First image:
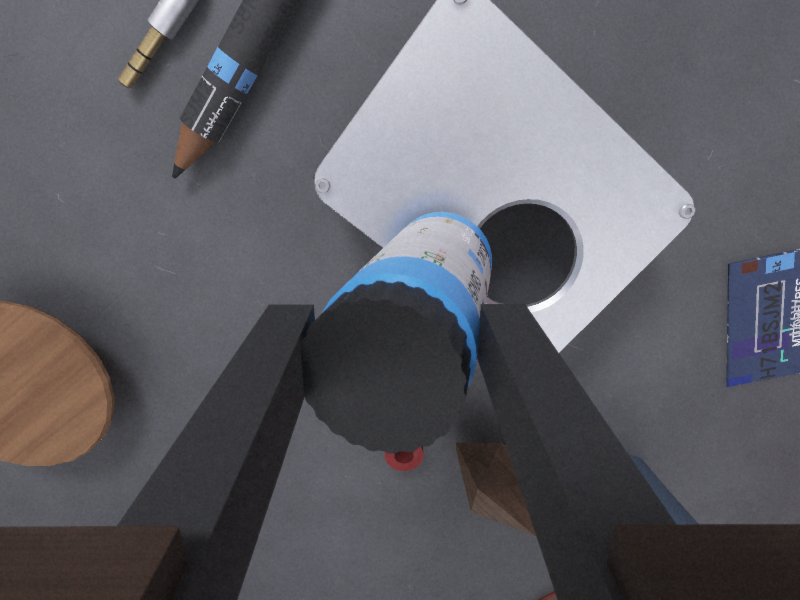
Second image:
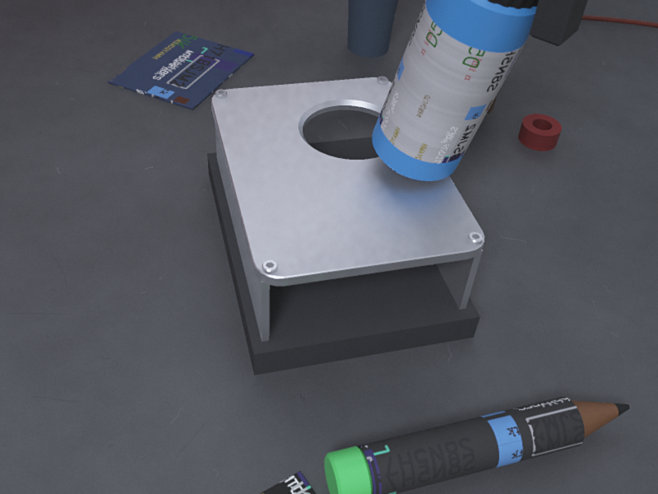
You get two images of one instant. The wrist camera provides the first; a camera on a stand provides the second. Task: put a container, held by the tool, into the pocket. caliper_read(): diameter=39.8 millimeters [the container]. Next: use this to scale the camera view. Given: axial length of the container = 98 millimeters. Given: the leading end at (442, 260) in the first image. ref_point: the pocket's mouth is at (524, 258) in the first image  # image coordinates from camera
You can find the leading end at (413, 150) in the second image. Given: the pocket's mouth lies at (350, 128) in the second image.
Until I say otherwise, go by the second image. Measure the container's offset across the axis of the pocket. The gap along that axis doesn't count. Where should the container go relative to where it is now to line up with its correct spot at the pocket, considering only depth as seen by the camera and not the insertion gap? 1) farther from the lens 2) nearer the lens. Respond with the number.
1
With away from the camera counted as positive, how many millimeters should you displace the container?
17.4 mm
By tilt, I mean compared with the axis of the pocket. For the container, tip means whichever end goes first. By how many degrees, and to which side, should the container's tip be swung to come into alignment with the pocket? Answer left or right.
12 degrees, right
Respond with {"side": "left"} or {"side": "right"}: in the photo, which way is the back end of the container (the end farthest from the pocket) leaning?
{"side": "right"}
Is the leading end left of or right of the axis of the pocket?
right
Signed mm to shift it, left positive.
29.6 mm
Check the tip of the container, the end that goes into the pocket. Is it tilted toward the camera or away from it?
Away from it
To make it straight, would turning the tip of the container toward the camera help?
Yes
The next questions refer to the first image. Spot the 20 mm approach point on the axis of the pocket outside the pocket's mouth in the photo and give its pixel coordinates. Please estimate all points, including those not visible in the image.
(537, 273)
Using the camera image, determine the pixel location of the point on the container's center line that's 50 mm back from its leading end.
(419, 302)
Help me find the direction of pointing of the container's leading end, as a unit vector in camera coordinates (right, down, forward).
[0.22, -0.34, 0.91]
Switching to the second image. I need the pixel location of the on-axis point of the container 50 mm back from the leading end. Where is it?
(457, 59)
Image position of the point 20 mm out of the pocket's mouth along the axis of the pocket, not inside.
(354, 90)
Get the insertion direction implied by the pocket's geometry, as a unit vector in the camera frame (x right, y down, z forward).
[-0.06, 0.72, 0.69]
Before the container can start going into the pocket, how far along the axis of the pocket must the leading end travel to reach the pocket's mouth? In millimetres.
4.2 mm
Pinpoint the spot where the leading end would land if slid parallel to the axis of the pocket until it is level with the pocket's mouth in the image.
(412, 158)
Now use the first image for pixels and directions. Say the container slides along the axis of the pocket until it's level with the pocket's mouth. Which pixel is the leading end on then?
(441, 257)
